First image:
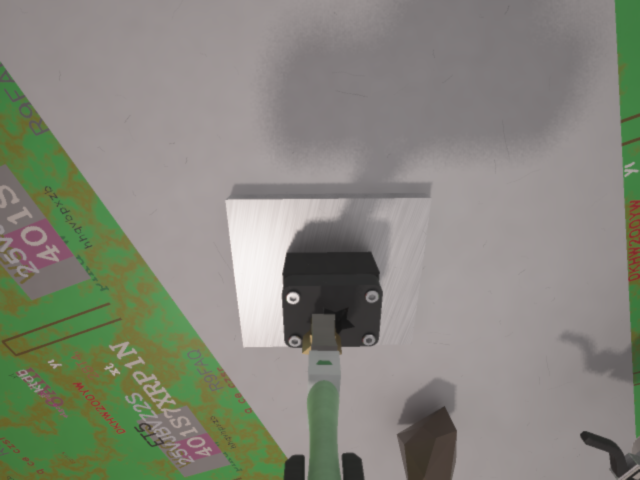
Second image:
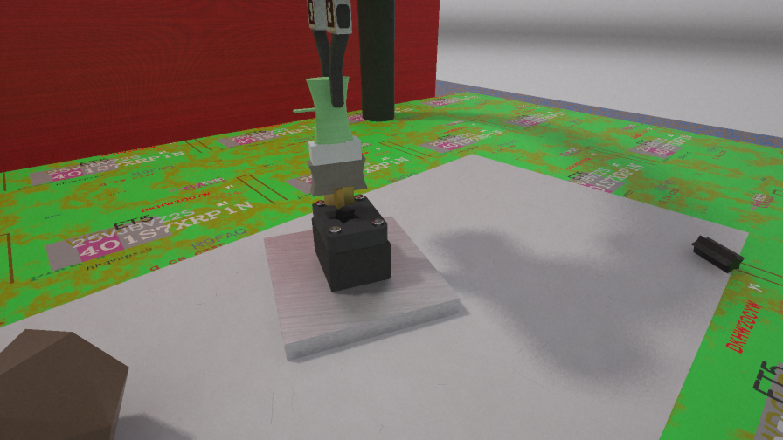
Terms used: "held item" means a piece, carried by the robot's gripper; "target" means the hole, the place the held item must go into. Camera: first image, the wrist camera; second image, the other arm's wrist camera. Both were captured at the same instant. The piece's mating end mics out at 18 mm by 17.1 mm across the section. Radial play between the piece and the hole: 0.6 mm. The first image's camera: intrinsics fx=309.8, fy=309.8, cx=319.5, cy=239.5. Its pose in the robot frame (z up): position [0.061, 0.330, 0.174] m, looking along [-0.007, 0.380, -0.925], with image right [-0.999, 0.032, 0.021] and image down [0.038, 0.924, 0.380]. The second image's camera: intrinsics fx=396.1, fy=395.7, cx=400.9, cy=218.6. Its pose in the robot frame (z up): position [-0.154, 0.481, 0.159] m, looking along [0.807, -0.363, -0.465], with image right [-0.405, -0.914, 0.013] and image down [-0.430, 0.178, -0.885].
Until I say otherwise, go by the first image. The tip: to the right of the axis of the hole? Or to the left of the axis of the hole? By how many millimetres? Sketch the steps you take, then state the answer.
Tip at (321, 330), hole at (335, 321)
Gap along the axis ≈ 5.7 mm
Pushed straight in, it lands at (321, 323)
Its miss has a component of 13.8 px to the left
Scale that way ≈ 2.03 px/mm
Offset = 13.8 / 2.03 = 6.8 mm
Answer: Left, 6.8 mm

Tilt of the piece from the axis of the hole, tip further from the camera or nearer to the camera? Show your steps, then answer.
Tip at (321, 330)
50 mm back along its center line: (323, 433)
If it were straight, that would be at (326, 430)
The difference has a component of 2.9 px further from the camera
At about 2.11 px/mm, that's 2.9 / 2.11 = 1.4 mm
Its tail end leans asin(1.4 / 50) = 2° that way, so its tip points nearer to the camera
Answer: Nearer

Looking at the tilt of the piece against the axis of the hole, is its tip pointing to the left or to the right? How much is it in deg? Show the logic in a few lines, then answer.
Tip at (321, 330)
50 mm back along its center line: (323, 433)
If it were straight, that would be at (326, 430)
The difference has a component of 3.0 px to the left
At about 3.06 px/mm, that's 3.0 / 3.06 = 1.0 mm
Its tail end leans asin(1.0 / 50) = 1° that way, so its tip points to the right
Answer: Right, 1°

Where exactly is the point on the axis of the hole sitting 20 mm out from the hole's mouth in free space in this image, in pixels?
(338, 350)

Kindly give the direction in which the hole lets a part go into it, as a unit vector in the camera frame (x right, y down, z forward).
[-0.02, -0.38, 0.92]

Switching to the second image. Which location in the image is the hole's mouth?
(344, 215)

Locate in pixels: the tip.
(340, 202)

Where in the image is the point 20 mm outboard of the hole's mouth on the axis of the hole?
(342, 185)

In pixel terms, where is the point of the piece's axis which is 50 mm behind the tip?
(332, 120)

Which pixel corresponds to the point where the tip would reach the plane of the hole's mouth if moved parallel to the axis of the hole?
(340, 211)
